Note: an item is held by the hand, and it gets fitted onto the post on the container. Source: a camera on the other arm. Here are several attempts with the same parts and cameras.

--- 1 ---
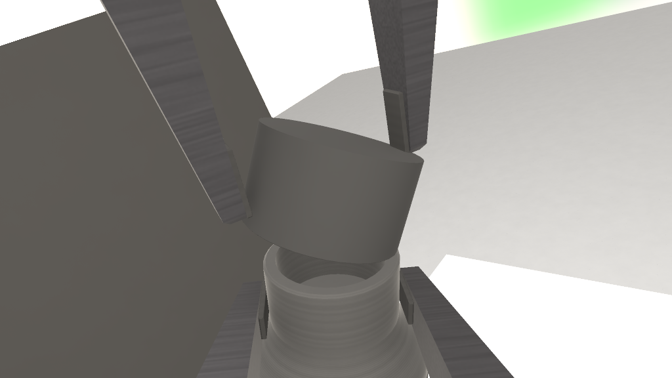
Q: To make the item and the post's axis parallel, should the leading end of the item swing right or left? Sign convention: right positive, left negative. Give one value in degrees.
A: 17
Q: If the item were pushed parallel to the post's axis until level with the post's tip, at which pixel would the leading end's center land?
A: [321, 256]
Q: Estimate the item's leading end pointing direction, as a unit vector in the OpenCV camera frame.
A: [-0.24, 0.94, 0.23]
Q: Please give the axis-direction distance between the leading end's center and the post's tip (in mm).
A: 9.8

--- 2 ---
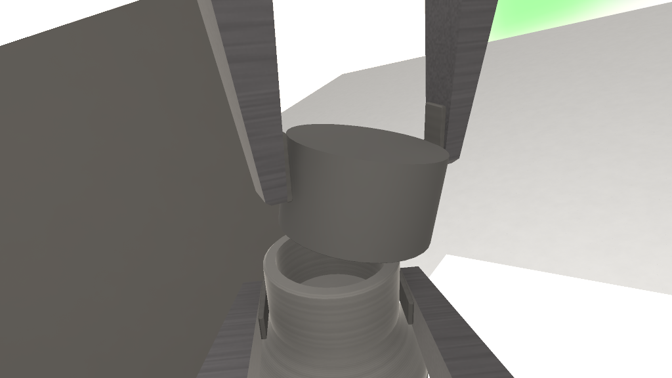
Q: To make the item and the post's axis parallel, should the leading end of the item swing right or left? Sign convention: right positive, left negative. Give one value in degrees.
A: 10
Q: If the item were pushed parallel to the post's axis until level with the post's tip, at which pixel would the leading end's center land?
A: [354, 245]
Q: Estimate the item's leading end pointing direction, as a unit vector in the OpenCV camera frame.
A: [-0.12, 0.94, 0.32]
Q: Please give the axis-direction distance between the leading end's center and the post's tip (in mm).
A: 6.9

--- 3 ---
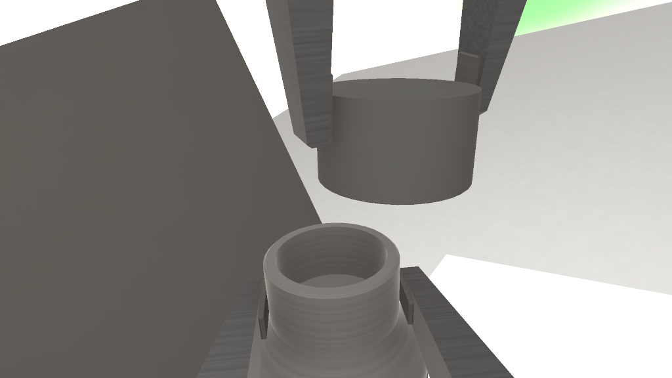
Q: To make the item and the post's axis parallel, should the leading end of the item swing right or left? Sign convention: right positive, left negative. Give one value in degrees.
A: 2
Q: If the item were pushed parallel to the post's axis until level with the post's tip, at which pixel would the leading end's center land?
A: [392, 233]
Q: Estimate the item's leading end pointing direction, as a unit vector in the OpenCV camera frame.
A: [0.02, 0.93, 0.36]
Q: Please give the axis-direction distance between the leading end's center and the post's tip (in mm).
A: 20.0

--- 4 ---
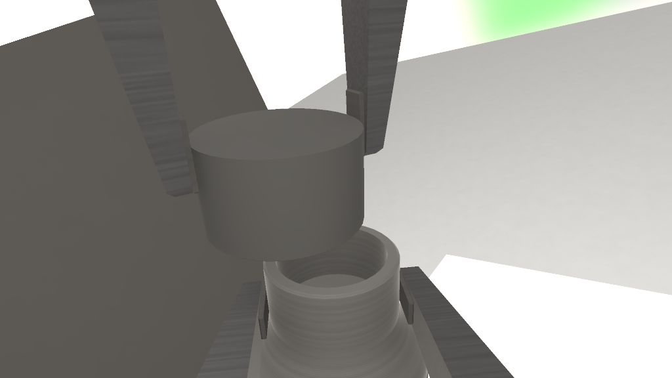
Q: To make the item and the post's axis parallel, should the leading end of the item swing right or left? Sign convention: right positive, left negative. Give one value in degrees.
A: 1
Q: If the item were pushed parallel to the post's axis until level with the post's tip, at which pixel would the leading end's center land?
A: [289, 253]
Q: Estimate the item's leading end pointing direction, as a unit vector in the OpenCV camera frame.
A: [0.03, 0.91, 0.42]
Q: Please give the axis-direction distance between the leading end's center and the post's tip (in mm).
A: 12.4

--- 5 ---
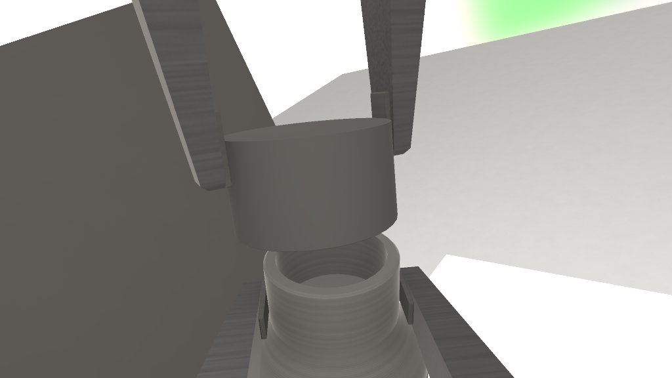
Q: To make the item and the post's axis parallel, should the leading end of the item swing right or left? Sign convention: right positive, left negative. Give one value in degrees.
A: -2
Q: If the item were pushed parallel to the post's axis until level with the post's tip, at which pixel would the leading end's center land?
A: [319, 257]
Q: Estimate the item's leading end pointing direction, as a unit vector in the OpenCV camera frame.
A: [0.10, 0.97, 0.23]
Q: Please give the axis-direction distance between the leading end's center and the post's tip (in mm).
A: 12.2

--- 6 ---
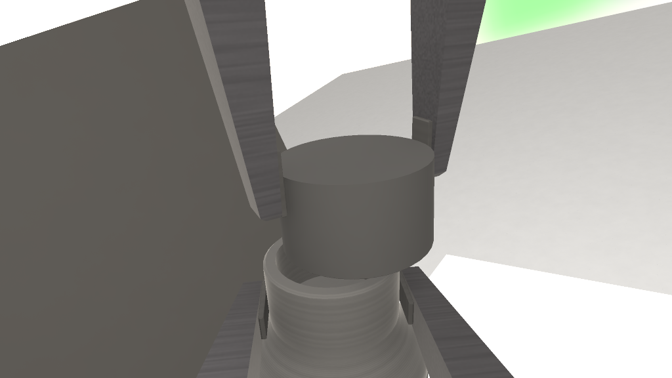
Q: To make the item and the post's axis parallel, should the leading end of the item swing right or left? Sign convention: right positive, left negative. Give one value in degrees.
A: -2
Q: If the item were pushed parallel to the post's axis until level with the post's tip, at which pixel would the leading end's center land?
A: [357, 244]
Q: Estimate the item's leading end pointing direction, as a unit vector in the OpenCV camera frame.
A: [0.08, 0.93, 0.37]
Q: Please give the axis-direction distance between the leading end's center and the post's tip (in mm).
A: 2.5

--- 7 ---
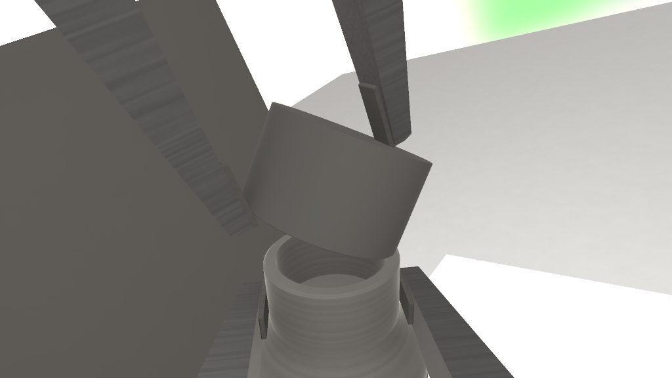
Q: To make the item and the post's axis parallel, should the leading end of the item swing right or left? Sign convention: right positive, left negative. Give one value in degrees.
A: 24
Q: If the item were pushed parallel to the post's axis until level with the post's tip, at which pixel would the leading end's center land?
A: [321, 259]
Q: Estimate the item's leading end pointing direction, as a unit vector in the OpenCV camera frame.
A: [-0.35, 0.92, 0.18]
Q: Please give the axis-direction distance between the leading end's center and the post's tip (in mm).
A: 12.7

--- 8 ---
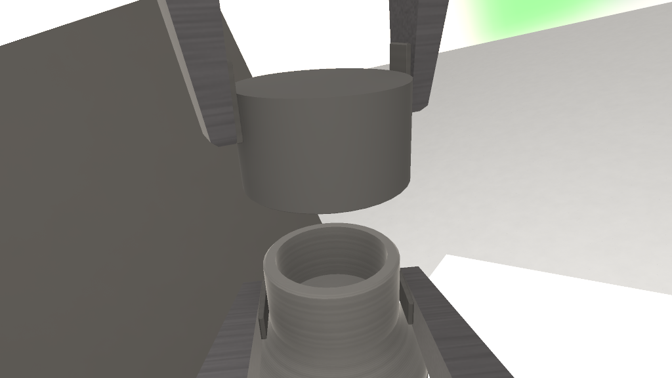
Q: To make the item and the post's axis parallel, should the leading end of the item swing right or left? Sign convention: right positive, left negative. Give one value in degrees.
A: 0
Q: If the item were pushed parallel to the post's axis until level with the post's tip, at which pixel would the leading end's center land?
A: [331, 253]
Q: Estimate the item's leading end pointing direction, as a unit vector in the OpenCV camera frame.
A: [0.05, 0.92, 0.39]
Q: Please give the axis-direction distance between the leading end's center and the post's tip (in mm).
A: 24.4
